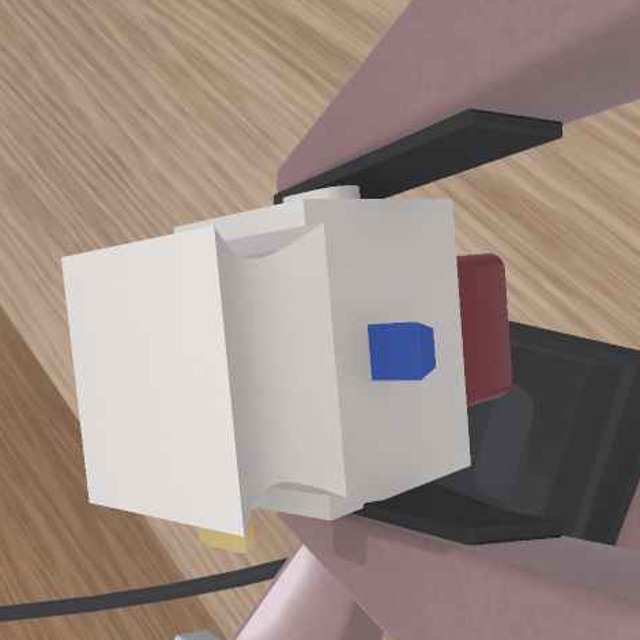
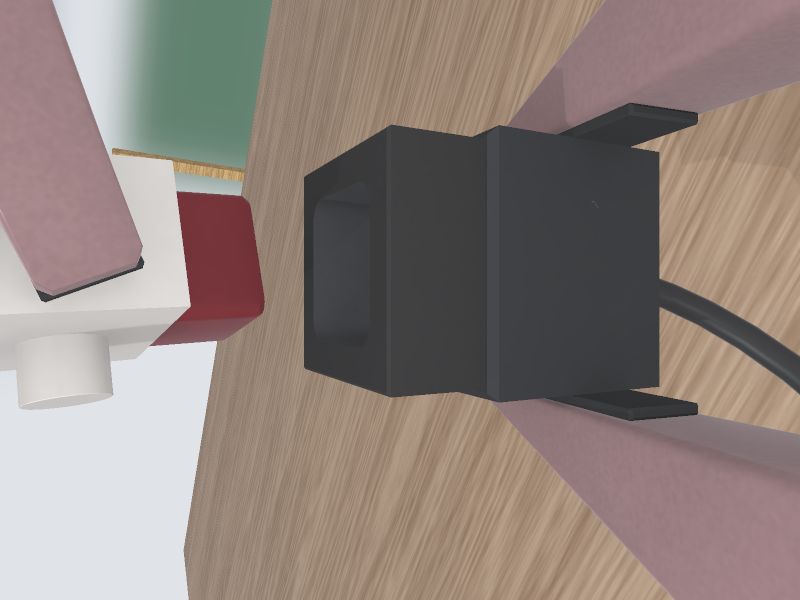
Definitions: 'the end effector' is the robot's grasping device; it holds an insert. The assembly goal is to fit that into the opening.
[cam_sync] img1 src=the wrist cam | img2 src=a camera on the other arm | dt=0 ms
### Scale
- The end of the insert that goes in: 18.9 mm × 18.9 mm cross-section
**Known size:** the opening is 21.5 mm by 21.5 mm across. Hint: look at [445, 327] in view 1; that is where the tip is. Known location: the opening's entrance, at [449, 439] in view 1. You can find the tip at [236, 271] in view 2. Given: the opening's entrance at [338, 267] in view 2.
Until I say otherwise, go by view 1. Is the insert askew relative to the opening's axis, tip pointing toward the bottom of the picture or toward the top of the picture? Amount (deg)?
8° up
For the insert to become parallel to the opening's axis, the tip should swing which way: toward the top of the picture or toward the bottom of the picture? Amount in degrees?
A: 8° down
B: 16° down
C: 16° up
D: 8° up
A
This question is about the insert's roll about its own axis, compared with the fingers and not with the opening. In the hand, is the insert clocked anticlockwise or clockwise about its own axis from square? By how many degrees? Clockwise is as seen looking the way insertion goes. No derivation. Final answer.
0°
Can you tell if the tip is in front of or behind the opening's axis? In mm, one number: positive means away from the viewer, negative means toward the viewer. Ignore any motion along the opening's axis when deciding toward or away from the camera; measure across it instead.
-4.9
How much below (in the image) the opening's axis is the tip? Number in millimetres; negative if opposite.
-16.3
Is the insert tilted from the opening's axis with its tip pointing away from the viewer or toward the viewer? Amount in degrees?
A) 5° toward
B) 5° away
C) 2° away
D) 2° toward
A
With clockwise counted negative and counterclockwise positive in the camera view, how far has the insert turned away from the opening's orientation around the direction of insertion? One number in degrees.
+16°
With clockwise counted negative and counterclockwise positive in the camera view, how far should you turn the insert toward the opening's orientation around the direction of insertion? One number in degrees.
-16°
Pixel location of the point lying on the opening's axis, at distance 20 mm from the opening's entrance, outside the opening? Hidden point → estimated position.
[379, 446]
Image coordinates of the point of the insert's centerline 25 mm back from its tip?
[332, 348]
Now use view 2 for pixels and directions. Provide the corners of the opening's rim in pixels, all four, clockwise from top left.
[313, 202], [369, 176], [369, 349], [313, 339]
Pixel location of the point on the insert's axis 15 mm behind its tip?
[134, 272]
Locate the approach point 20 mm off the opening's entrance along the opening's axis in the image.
[188, 263]
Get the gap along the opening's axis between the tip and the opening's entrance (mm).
10.6
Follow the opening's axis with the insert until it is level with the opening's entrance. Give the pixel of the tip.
[301, 272]
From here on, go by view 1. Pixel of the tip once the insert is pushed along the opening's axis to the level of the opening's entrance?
[479, 330]
